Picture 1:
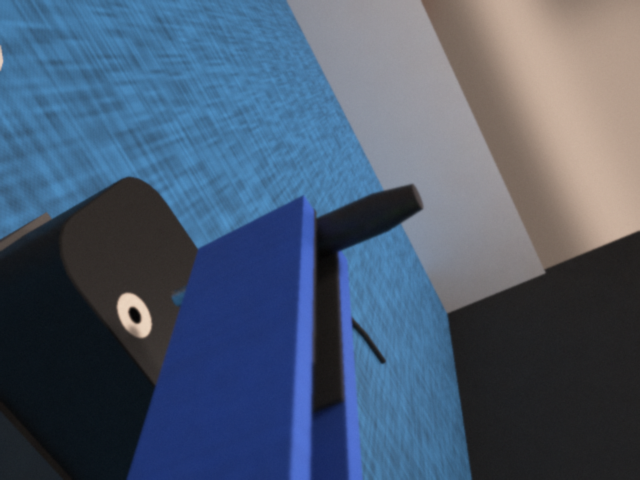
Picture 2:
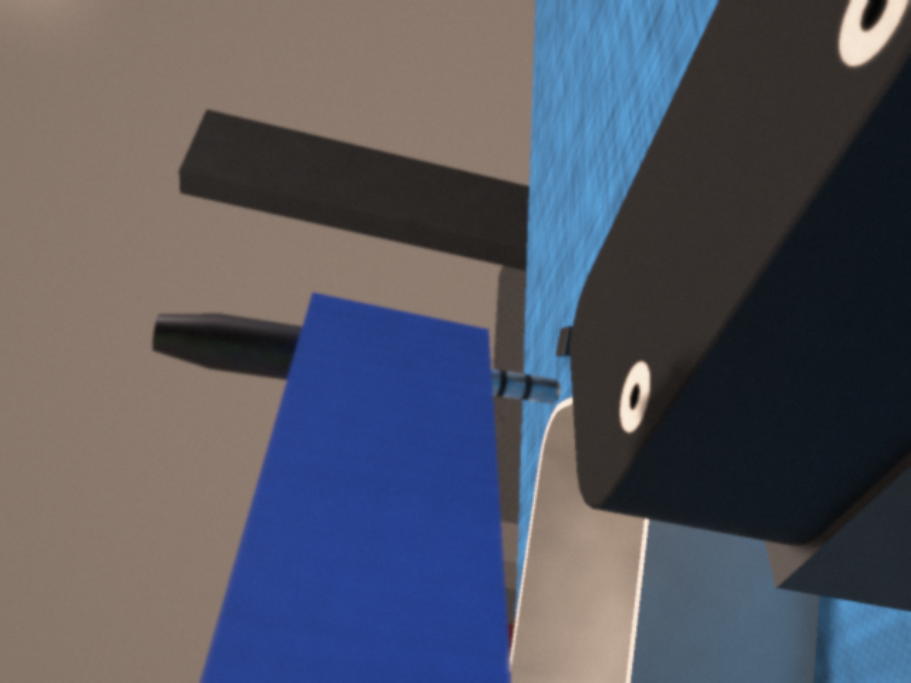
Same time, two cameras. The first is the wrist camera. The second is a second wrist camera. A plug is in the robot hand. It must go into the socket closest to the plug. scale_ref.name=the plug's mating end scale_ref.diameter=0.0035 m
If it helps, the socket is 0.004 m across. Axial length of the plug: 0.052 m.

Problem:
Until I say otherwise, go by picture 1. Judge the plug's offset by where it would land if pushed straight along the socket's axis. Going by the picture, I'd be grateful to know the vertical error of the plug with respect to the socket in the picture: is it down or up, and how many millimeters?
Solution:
Down, 1 mm
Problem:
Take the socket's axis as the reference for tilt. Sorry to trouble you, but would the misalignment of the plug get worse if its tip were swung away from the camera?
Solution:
Yes
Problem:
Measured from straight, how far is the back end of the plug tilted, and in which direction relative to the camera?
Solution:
5°, toward the camera
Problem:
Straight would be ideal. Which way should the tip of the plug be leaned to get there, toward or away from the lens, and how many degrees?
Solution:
Toward the lens, 5°
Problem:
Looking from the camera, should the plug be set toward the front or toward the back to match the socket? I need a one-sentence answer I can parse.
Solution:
It should be set toward the back.
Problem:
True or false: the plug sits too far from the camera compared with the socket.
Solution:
False
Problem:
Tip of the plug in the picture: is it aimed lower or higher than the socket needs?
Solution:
higher
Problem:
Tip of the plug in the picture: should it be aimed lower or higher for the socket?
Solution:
lower
